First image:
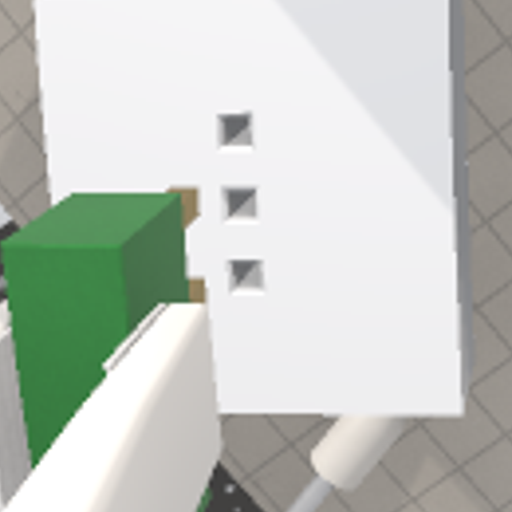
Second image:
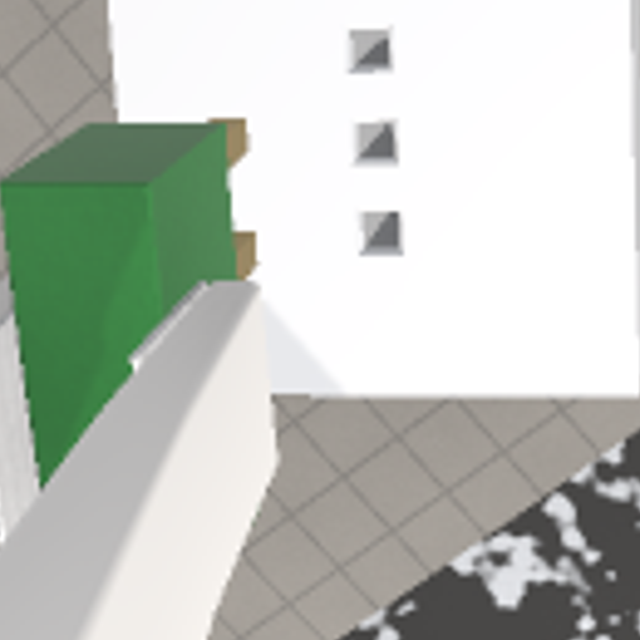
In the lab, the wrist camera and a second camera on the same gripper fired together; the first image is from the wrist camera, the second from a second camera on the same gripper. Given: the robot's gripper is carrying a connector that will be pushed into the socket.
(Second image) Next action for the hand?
Move the connector 4.9 mm to the right. Then guide it straight in.
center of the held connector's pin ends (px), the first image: (192, 291)
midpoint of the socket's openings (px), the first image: (240, 206)
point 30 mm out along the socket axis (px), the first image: (188, 260)
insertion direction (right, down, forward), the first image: [0.00, -0.25, 0.97]
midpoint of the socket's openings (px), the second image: (373, 141)
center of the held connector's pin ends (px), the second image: (239, 248)
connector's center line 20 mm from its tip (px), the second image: (180, 314)
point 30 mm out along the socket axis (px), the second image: (317, 207)
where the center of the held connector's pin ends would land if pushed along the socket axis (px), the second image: (336, 143)
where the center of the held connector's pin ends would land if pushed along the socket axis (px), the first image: (269, 204)
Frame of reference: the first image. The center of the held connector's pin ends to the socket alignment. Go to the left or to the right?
left
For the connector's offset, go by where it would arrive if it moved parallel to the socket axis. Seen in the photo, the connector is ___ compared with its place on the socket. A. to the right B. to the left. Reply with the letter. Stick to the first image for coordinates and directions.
A
